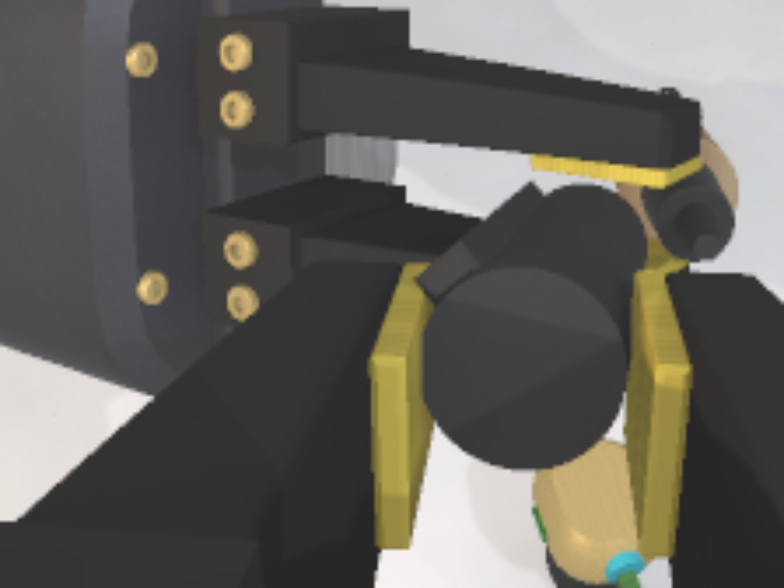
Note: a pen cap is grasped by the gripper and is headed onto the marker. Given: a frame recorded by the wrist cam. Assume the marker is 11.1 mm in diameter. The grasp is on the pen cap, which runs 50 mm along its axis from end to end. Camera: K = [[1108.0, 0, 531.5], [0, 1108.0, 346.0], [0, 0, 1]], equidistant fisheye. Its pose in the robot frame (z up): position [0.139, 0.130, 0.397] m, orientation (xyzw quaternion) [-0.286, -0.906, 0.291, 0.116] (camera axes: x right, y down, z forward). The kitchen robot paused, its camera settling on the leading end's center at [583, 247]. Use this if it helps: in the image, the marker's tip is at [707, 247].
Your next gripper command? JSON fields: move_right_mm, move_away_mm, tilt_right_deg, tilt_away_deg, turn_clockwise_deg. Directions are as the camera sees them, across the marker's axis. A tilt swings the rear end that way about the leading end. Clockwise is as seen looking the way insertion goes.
{"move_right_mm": 13.6, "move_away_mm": 5.6, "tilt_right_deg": 4, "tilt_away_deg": 8, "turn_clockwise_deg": 0}
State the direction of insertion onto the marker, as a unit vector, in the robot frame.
[-0.52, -0.66, -0.54]
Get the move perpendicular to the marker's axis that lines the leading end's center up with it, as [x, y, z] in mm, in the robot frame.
[-11.6, 9.1, 0.0]
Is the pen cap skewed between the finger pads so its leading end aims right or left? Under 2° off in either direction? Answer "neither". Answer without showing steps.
right
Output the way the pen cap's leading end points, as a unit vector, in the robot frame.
[-0.58, -0.54, -0.61]
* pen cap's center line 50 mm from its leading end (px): [521, 369]
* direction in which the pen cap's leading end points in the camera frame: [0.13, -0.26, 0.96]
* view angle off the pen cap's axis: 11°
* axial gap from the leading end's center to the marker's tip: 3.4 mm
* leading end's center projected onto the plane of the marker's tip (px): [582, 239]
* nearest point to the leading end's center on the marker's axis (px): [712, 255]
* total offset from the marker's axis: 14.7 mm
